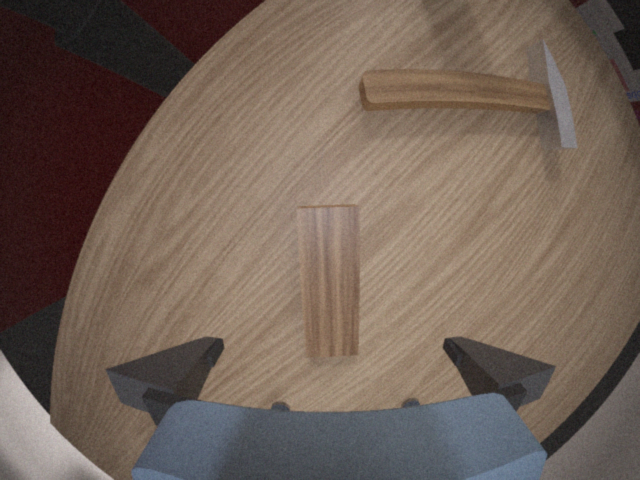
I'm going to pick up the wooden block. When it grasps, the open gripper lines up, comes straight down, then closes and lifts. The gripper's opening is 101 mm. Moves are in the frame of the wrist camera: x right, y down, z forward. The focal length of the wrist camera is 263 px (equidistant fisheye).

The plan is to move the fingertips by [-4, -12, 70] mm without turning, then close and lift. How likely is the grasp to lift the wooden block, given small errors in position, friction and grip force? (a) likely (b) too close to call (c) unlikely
b

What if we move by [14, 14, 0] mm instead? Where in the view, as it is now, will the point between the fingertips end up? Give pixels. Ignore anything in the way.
[365, 374]

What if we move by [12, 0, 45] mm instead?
[351, 318]

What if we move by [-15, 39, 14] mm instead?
[305, 401]

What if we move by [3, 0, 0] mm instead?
[342, 348]
